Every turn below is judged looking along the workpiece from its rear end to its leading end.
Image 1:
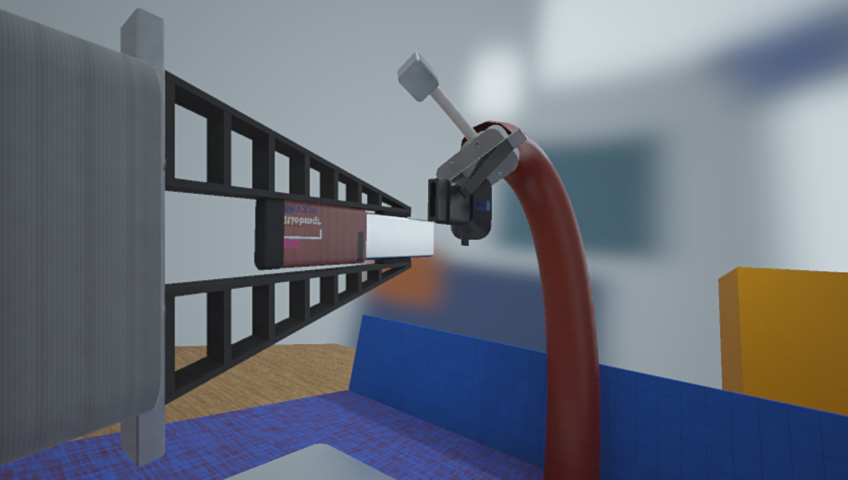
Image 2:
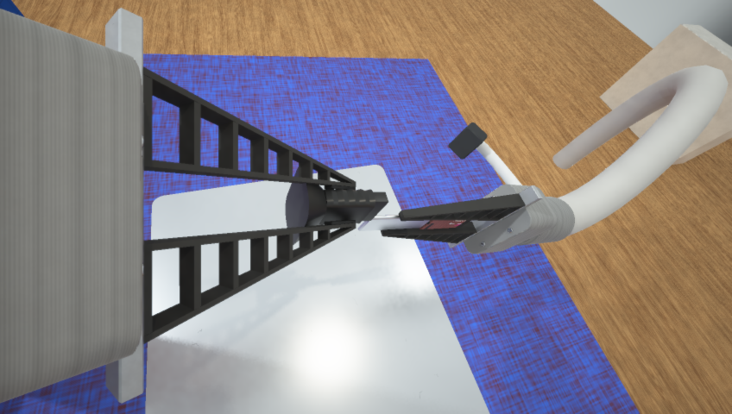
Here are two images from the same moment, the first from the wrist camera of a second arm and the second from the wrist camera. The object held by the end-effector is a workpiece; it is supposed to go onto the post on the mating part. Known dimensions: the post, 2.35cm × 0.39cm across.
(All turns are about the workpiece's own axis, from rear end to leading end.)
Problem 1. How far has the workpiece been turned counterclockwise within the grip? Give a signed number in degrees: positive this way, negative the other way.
30

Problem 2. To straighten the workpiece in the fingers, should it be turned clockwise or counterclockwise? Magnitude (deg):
clockwise, 30°
